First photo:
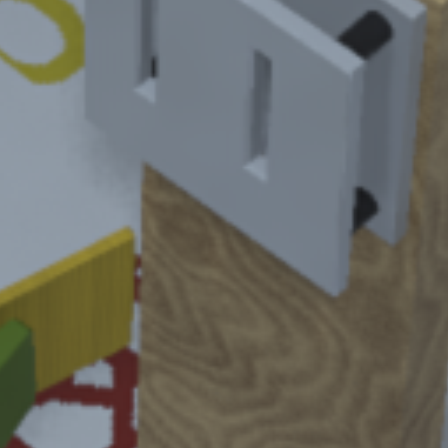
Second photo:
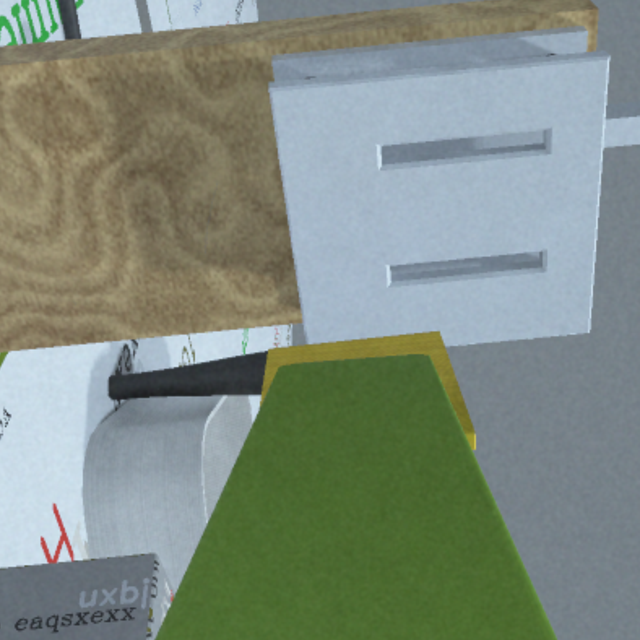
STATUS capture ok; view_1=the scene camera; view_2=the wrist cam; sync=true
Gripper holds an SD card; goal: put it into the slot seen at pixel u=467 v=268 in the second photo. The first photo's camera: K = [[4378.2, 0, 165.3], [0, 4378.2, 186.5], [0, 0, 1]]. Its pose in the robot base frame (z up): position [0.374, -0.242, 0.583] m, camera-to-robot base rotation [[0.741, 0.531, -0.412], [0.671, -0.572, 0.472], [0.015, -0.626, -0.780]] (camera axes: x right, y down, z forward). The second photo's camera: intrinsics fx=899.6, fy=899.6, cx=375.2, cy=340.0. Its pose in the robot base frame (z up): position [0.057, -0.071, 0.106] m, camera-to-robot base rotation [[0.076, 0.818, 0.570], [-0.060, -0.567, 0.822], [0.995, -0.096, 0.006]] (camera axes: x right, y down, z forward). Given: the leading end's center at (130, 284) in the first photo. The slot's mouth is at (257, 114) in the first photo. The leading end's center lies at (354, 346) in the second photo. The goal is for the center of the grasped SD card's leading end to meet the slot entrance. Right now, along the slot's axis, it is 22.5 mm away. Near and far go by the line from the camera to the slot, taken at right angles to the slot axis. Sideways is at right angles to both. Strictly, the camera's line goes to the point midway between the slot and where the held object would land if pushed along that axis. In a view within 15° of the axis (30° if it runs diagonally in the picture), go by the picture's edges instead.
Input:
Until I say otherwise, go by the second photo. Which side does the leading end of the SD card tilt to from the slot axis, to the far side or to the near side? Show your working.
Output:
Leading end at (354, 346)
10 mm back along its center line: (357, 373)
If it were straight, that would be at (358, 389)
The difference has a component of 14.5 px to the near side
At about 6.13 px/mm, that's 14.5 / 6.13 = 2.4 mm
Its tail end leans asin(2.4 / 10) = 14° that way, so its leading end points to the far side
Answer: far side
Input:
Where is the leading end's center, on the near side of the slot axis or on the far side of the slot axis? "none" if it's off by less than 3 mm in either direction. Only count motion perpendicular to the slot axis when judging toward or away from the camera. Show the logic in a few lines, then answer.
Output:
The second photo: leading end at (354, 346), slot at (467, 268)
The first photo: leading end at (130, 284), slot at (257, 114)
Let g be the gap along the axis, d the offset away from the second photo's camera, and s the offset to the right in the second photo
s ≈ -18.7 mm
In the second photo it looks 6.0 mm out along the axis: 0.52 g + 0.85 d + 0.1 s = 6.0
In the first photo it looks 28.5 mm out along the axis: 0.87 g - 0.27 d - 0.41 s = 28.5
Solving: g = 22.5 mm, d = -4.5 mm
Answer: near side
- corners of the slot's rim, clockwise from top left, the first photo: (251, 49), (268, 61), (262, 177), (246, 166)
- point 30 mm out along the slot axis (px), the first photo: (108, 241)
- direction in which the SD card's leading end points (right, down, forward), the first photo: [0.83, -0.42, 0.37]
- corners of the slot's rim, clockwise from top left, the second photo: (390, 267), (543, 253), (542, 269), (391, 283)
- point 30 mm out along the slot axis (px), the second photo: (498, 379)
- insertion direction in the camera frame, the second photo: [-0.06, -0.57, 0.82]
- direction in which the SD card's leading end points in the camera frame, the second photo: [-0.06, -0.35, 0.93]
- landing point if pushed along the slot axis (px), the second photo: (349, 265)
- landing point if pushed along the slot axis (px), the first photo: (239, 191)
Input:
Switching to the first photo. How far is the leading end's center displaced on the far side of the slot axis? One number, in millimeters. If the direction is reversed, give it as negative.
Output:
18.1
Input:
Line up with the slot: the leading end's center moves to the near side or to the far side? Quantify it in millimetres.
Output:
near side, 18.1 mm
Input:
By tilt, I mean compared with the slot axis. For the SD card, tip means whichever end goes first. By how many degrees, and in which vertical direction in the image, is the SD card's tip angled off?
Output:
13° down
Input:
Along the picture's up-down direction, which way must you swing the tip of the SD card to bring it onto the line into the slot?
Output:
Upward
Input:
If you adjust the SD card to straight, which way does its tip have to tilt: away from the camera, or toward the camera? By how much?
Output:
Away from the camera, 6 degrees
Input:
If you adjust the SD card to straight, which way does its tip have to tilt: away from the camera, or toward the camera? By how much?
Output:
Away from the camera, 6 degrees
